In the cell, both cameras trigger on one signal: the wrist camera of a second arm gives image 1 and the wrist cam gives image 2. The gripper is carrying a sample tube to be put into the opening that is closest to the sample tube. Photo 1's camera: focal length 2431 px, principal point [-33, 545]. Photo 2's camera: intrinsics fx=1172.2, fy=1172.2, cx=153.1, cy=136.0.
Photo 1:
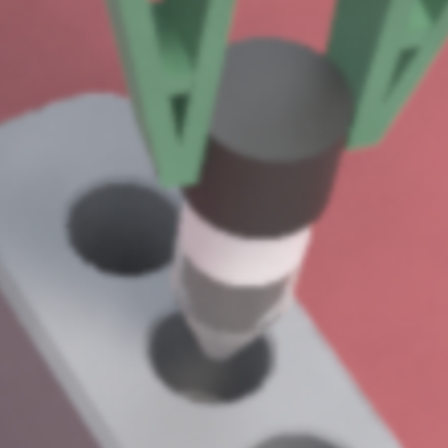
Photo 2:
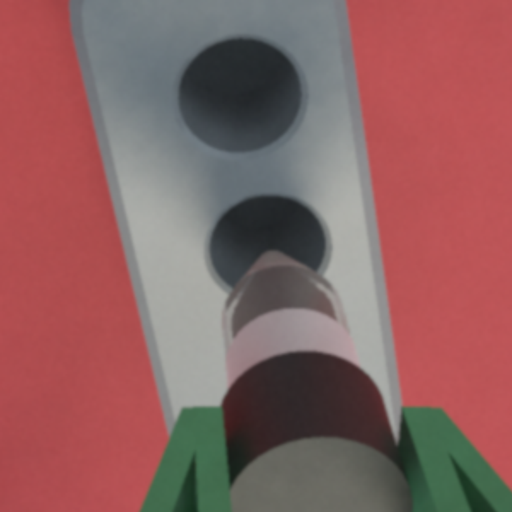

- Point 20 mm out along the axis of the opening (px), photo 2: [286, 351]
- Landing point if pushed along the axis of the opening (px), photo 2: [271, 256]
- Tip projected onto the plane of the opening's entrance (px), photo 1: [216, 355]

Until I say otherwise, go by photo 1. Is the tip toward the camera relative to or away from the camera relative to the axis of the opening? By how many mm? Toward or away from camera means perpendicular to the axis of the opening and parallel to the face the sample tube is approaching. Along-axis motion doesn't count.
Toward, 0.5 mm

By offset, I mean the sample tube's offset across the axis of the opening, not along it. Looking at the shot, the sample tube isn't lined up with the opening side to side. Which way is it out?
Right
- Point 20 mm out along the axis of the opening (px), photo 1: [235, 236]
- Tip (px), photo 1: [218, 347]
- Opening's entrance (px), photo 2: [268, 250]
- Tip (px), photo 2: [272, 262]
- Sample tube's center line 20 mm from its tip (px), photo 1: [243, 232]
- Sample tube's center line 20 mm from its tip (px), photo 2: [291, 366]
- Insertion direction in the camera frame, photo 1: [-0.04, 0.51, 0.86]
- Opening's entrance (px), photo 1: [210, 350]
